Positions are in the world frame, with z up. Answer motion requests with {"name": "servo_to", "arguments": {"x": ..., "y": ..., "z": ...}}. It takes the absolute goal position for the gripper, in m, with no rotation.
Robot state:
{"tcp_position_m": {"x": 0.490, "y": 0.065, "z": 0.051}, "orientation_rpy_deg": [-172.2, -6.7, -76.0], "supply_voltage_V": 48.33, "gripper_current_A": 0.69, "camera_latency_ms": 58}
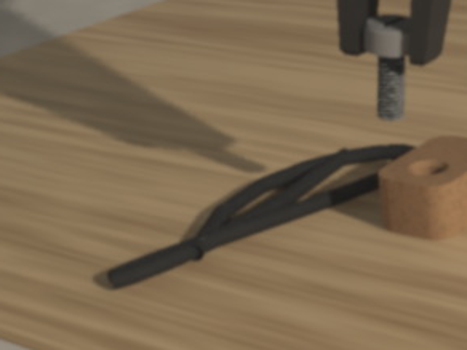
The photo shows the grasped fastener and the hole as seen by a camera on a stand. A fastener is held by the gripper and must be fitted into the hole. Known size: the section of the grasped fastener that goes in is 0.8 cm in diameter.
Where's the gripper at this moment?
{"x": 0.490, "y": 0.065, "z": 0.051}
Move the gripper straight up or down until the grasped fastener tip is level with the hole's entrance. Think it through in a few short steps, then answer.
Now at {"x": 0.490, "y": 0.065, "z": 0.051}
Move by {"x": 0.000, "y": 0.000, "z": -0.016}
x: 0.490 + 0.000 = 0.490
y: 0.065 + 0.000 = 0.065
z: 0.051 - 0.016 = 0.035
=> {"name": "servo_to", "arguments": {"x": 0.490, "y": 0.065, "z": 0.035}}
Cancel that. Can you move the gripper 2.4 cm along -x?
{"name": "servo_to", "arguments": {"x": 0.466, "y": 0.065, "z": 0.051}}
